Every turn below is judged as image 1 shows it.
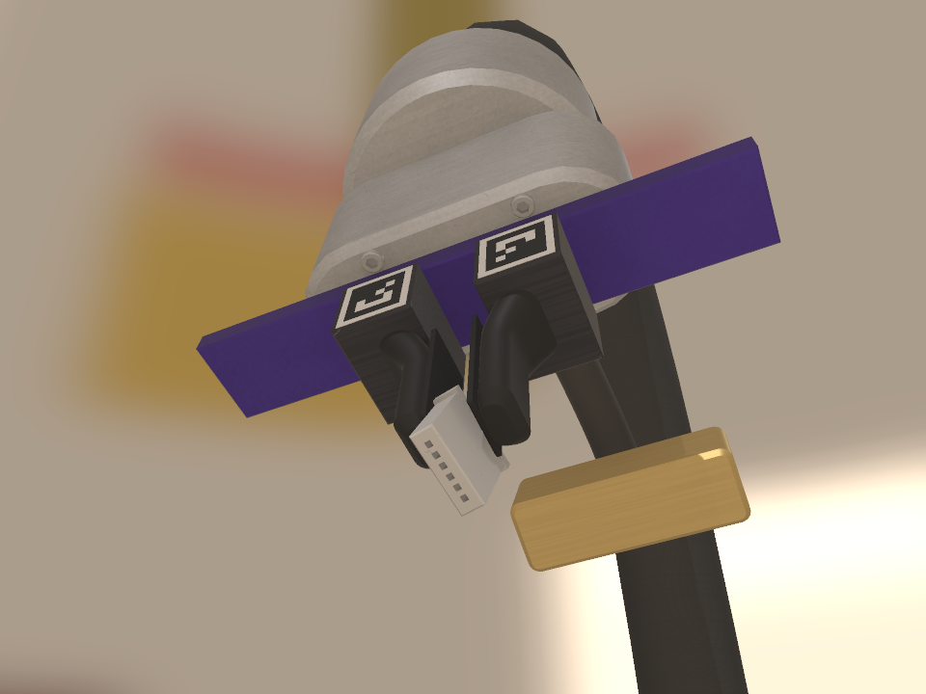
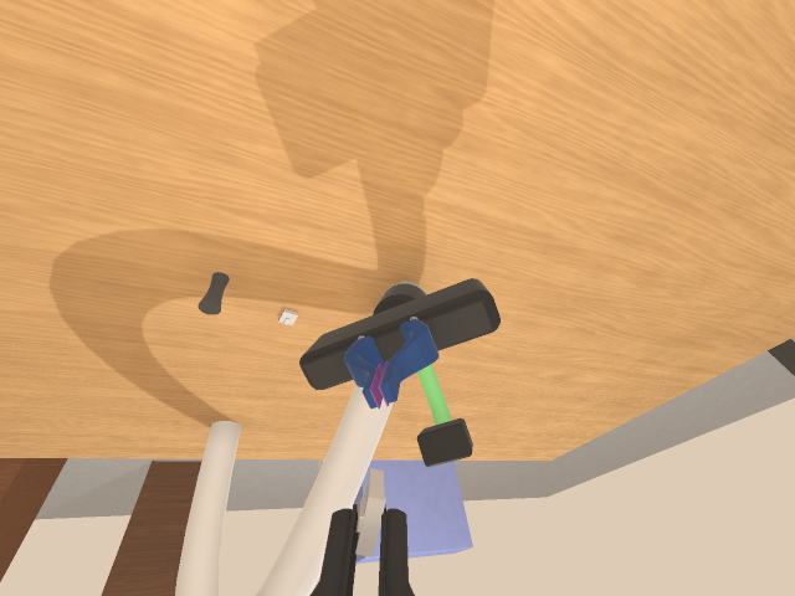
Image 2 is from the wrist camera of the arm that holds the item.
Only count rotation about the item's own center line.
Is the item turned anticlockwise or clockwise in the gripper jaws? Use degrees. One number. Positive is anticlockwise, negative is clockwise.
12.8
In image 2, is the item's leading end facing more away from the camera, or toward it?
Away
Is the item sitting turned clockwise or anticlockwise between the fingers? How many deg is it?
12.8 deg anticlockwise
